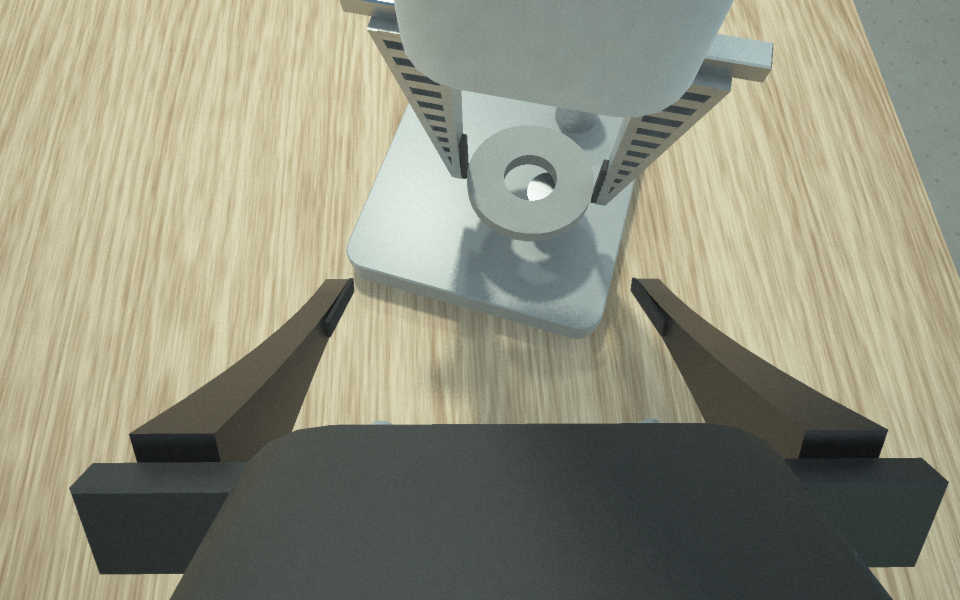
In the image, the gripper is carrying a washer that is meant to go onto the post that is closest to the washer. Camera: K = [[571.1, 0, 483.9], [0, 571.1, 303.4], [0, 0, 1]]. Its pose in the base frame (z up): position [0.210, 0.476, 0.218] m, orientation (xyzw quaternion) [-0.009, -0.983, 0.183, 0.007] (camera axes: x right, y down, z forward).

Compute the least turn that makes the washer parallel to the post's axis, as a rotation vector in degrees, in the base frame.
[0, 0, 0]
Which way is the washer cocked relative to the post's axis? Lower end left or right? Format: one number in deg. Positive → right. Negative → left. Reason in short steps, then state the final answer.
Lower end at [529, 186]
10 mm back along its center line: [531, 172]
If it were straight, that would be at [531, 172]
The difference has a component of 0.0 px right
At about 2.53 px/mm, that's 0.0 / 2.53 = 0.0 mm
Its top leans asin(0.0 / 10) = 0° that way
Answer: 0
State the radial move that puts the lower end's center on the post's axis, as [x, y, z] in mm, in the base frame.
[-9.7, 0.8, 0.0]
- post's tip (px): [551, 192]
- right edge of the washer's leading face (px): [590, 197]
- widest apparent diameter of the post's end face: 49 px
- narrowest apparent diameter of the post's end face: 41 px
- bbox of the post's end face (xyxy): [527, 172, 575, 213]
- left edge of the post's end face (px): [527, 188]
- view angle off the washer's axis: 33 degrees
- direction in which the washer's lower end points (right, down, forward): [-0.01, 0.36, 0.93]
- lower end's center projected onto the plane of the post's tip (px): [528, 191]
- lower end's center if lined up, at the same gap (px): [552, 187]
